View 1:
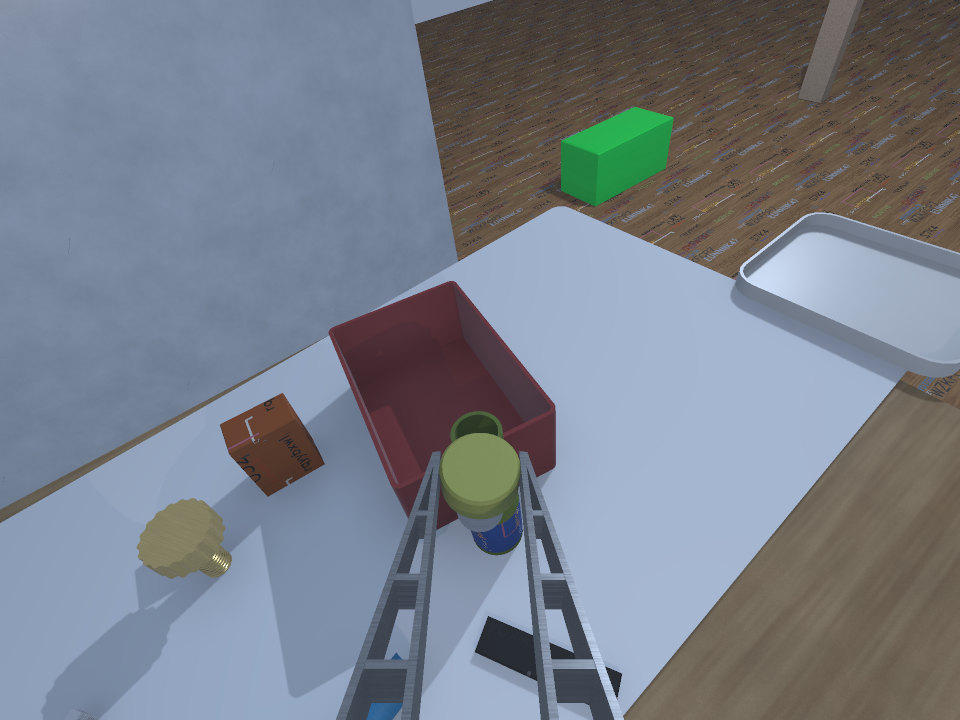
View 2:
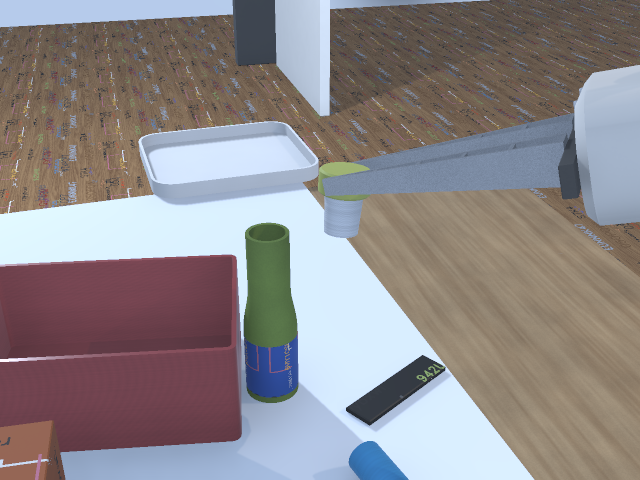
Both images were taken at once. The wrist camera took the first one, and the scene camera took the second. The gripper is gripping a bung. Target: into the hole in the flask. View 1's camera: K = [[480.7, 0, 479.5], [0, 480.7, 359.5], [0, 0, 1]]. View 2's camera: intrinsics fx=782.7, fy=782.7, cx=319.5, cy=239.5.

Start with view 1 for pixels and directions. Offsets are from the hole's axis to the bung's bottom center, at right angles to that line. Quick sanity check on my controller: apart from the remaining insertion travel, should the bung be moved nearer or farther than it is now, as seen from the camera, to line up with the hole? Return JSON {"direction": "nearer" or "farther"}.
{"direction": "farther"}
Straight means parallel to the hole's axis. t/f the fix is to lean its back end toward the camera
false
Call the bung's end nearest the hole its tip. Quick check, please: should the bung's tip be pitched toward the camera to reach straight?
Yes
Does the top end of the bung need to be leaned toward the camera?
No
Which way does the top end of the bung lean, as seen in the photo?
Right
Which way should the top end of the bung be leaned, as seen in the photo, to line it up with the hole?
Left
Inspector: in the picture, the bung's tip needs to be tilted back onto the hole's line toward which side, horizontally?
Right
